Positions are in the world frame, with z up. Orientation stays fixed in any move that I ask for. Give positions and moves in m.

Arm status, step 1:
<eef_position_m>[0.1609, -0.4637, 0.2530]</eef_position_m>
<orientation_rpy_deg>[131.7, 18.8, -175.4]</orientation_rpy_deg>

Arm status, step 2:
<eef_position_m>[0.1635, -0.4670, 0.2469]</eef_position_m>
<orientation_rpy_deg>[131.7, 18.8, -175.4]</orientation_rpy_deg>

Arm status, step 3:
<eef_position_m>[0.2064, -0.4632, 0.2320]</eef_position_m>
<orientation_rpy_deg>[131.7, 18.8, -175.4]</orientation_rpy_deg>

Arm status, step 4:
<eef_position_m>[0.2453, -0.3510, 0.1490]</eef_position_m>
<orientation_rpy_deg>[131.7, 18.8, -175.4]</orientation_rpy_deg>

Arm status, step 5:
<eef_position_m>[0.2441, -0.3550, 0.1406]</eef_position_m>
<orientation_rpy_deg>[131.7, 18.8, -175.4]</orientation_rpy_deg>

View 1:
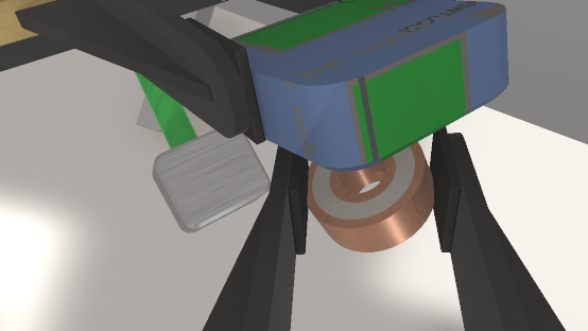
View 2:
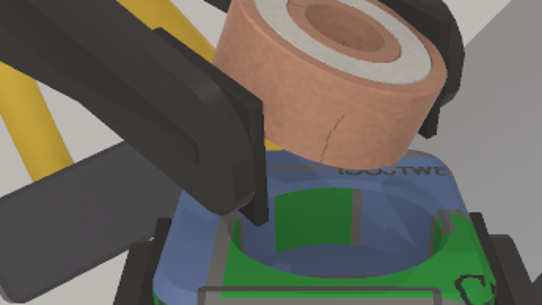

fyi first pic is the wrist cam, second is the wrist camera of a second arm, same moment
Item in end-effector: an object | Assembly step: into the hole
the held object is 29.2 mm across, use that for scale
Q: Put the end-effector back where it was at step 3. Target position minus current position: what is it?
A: [-0.0377, -0.1082, 0.0914]
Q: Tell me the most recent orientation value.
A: [131.7, 18.8, -175.4]
